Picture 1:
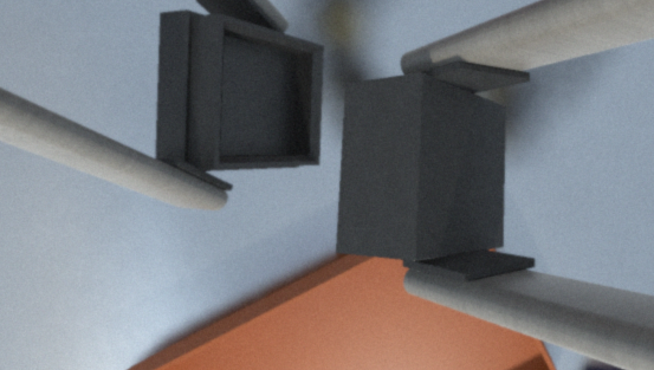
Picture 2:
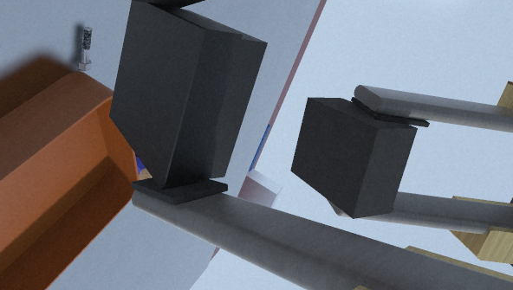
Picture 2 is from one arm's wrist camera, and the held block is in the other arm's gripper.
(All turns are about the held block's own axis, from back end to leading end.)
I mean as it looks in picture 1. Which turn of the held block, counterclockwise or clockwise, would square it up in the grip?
counterclockwise

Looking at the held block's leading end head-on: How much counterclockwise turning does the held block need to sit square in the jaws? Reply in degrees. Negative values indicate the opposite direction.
-4.6

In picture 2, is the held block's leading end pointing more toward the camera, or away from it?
toward

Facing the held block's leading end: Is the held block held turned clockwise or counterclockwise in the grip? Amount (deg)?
counterclockwise, 4.6°
